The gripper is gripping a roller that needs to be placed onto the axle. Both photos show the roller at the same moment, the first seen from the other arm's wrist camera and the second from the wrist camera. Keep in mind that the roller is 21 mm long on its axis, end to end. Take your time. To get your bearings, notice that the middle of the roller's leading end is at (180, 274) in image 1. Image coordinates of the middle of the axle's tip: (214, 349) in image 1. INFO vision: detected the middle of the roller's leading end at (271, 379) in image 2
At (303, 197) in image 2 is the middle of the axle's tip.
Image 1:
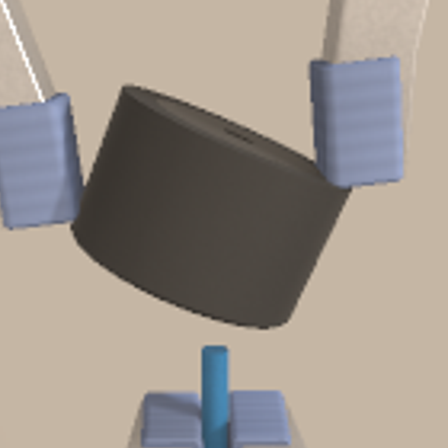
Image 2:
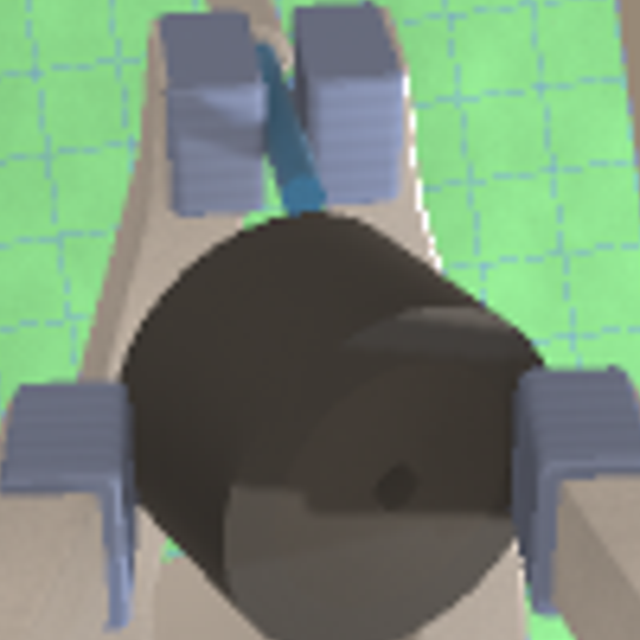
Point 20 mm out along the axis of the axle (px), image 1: (214, 224)
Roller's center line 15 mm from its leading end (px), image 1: (222, 176)
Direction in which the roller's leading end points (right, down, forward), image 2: [-0.53, -0.47, 0.71]
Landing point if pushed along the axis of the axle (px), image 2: (252, 301)
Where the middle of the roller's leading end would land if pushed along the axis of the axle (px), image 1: (182, 373)
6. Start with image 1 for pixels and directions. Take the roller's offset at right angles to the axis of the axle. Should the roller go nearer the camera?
No
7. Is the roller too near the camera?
Yes
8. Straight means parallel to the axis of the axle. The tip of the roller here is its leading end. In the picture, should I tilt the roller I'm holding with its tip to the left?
No
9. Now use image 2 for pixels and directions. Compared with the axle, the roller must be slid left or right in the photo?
Right
